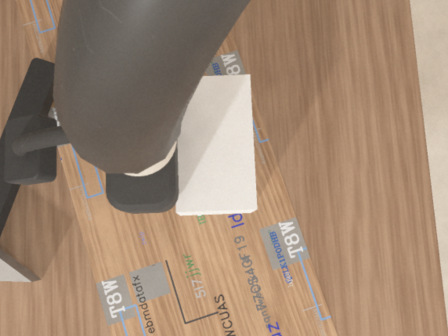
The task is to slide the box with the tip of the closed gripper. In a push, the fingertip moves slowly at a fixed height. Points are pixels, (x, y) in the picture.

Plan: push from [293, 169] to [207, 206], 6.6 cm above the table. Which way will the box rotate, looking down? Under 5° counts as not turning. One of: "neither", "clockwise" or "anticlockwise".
clockwise
